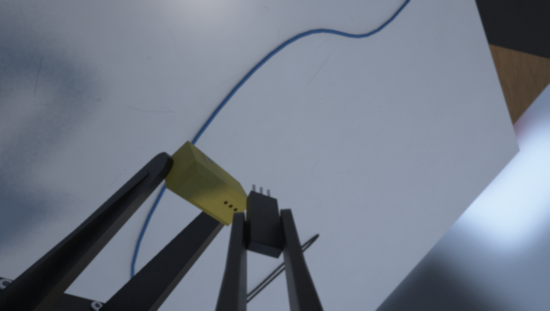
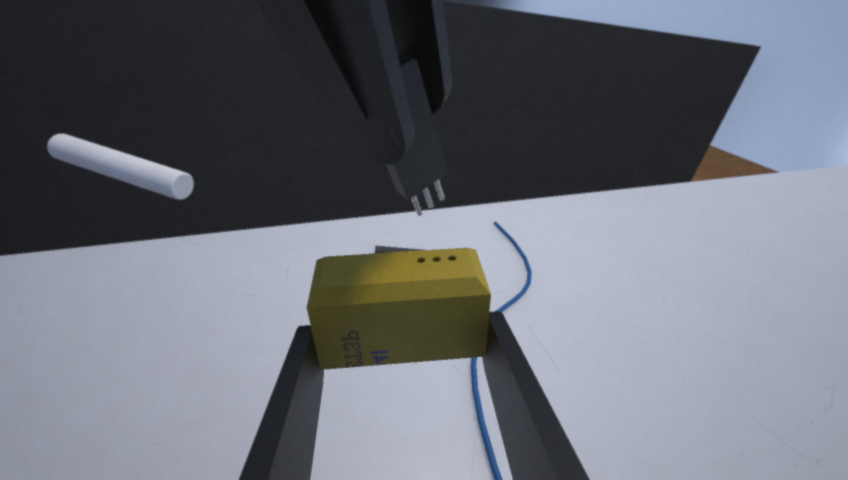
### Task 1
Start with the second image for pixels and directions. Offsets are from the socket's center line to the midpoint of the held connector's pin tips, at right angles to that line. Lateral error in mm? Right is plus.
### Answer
-0.9 mm
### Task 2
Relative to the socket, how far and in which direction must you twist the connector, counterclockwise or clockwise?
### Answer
Twist it 28° clockwise.
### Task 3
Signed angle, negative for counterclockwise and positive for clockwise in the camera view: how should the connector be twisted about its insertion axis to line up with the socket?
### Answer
28°
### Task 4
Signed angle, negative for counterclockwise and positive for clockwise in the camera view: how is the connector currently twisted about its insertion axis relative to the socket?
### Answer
-28°
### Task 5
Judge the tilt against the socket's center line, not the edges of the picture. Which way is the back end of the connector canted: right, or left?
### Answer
It's canted left.
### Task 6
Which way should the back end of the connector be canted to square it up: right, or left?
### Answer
It should be canted right.
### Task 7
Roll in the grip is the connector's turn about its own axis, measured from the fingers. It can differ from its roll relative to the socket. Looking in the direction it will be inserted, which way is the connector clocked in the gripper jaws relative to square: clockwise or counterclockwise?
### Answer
Clockwise
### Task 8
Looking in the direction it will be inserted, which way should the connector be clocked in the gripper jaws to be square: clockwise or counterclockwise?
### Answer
Counterclockwise
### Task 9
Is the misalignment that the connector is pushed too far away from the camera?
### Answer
Yes
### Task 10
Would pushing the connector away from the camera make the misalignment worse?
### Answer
Yes
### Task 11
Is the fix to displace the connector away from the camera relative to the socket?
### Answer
No
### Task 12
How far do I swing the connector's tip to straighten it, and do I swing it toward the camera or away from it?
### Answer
16°, toward the camera
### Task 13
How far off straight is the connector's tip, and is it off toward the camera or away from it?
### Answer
16°, away from the camera
